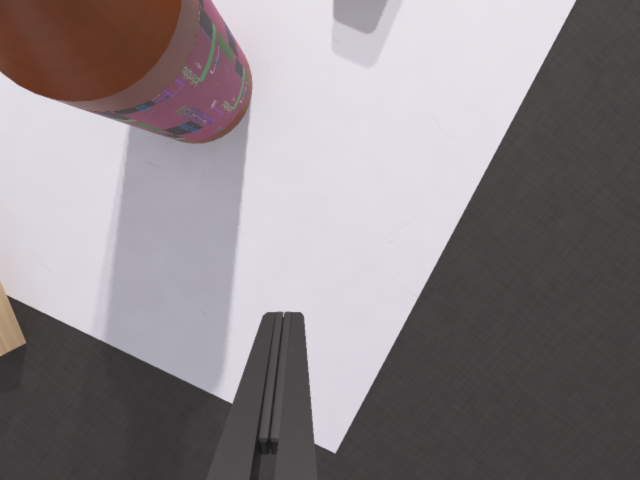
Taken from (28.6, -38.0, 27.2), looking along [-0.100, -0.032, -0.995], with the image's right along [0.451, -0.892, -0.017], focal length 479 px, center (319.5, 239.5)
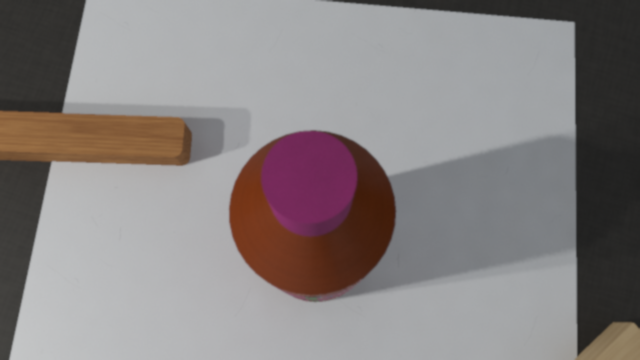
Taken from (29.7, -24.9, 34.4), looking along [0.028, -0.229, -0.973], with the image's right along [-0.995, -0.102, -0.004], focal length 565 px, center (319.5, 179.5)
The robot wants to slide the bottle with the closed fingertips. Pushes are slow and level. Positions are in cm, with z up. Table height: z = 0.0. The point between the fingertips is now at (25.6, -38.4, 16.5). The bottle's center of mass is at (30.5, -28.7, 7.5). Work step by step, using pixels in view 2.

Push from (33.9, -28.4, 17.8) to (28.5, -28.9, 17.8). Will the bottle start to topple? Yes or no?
Center of mass: (314, 229)
Path: (194, 180) to (376, 182)
The push is 17.8 cm up, and the edge of the base is 3.2 cm past the center of mass.
Tipping takes table friction over about 0.2, and most tables have more.
Answer: Yes
